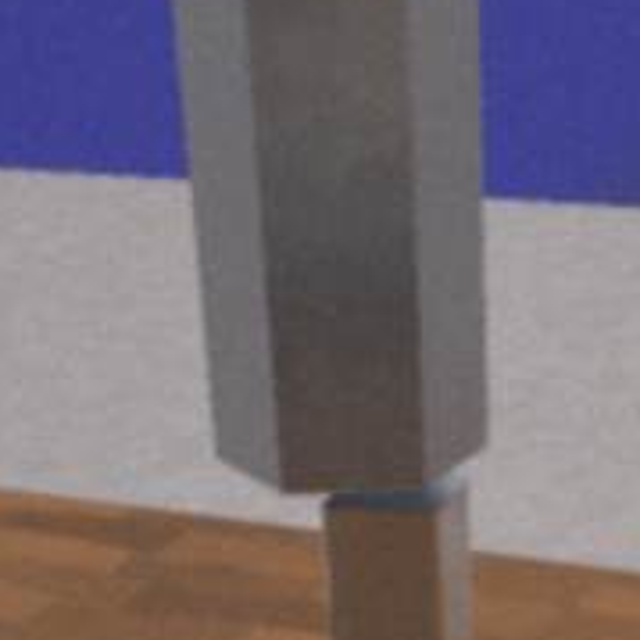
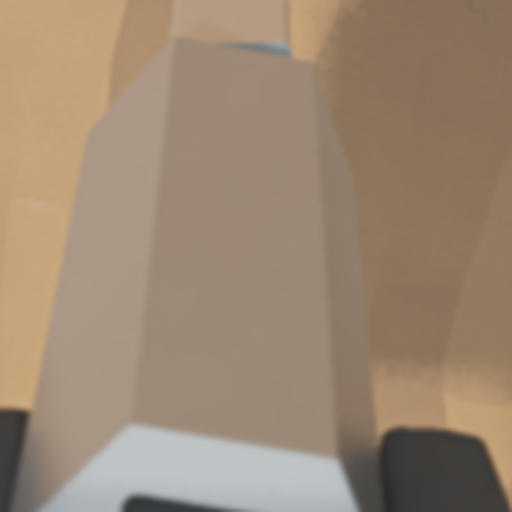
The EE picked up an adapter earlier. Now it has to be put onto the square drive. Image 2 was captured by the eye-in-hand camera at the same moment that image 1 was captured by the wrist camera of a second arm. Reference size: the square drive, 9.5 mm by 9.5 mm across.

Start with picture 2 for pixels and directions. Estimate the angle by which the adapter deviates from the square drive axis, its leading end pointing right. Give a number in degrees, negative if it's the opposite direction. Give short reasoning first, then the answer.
Leading end at (220, 153)
30 mm back along its center line: (210, 370)
If it were straight, that would be at (210, 370)
The difference has a component of 0.0 px left
At about 15.8 px/mm, that's 0.0 / 15.8 = 0.0 mm
Its rear end leans asin(0.0 / 30) = 0° that way
Answer: 0
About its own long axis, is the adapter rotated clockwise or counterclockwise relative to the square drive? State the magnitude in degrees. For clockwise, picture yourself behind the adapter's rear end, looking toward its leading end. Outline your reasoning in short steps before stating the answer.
Across its leading end, its midline runs from (96, 131) to (344, 175)
Matched to the square drive, that would run from (95, 154) to (347, 152)
So it's rolled about 12° clockwise
Answer: 12° clockwise
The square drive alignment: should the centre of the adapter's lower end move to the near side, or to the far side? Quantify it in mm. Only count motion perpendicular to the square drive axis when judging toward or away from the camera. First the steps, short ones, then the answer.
Picture 2: leading end at (220, 153), square drive at (230, 98)
Picture 1: leading end at (352, 454), square drive at (395, 490)
Let g be the gap along the axis, d the offset away from picture 2's camera, and s the offset to the right in picture 2
s ≈ -0.6 mm
In picture 2 it looks 4.3 mm out along the axis: 0.43 g + 0.9 d = 4.3
In picture 1 it looks 2.9 mm out along the axis: 0.94 g + 0.11 d - 0.31 s = 2.9
Solving: g = 2.5 mm, d = 3.6 mm
Answer: 3.6 mm to the near side
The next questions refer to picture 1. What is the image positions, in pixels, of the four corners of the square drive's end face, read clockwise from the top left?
(355, 467), (469, 474), (438, 515), (317, 507)
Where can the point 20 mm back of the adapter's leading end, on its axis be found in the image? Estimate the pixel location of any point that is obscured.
(337, 189)
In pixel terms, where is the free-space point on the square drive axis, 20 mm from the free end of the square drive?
(382, 227)
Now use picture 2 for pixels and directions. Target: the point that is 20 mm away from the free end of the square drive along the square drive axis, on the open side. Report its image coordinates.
(225, 224)
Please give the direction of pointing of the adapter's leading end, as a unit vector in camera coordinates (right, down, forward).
[0.05, -0.53, 0.84]
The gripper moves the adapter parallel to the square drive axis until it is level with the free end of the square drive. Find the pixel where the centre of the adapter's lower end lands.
(221, 139)
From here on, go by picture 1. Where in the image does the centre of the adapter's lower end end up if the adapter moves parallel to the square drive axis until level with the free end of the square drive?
(354, 484)
